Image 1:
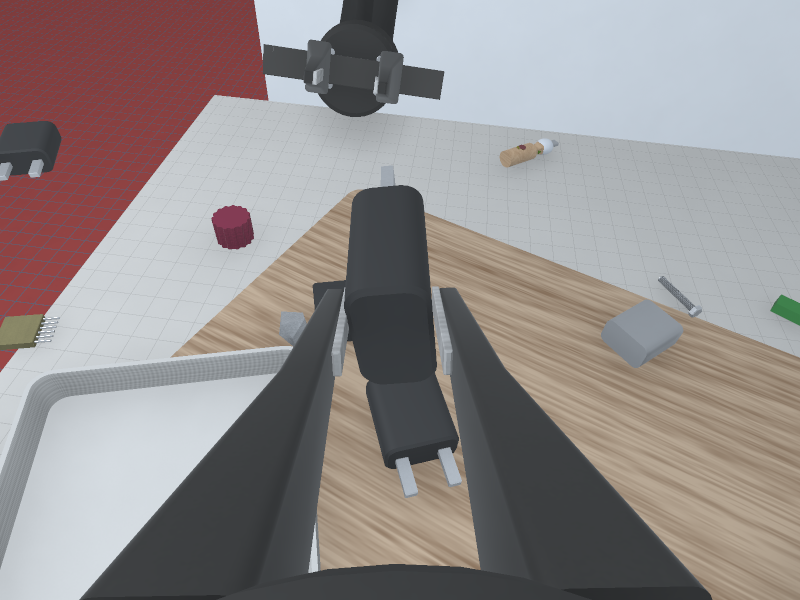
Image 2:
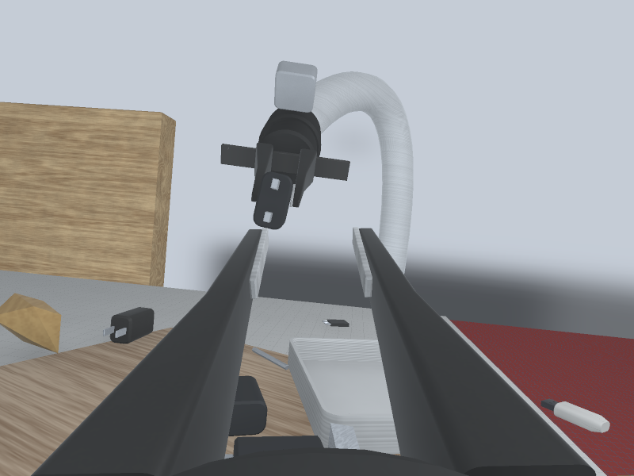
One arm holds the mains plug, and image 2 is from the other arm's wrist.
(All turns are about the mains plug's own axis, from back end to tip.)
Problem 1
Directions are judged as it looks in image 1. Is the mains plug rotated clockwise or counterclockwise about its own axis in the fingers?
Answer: counterclockwise

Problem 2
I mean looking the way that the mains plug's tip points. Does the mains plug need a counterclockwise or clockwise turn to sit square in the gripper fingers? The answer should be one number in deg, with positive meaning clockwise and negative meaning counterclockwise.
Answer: 6

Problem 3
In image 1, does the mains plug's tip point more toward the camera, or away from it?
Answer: away

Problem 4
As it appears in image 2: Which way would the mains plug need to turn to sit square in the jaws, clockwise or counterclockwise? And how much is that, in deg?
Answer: counterclockwise, 6°
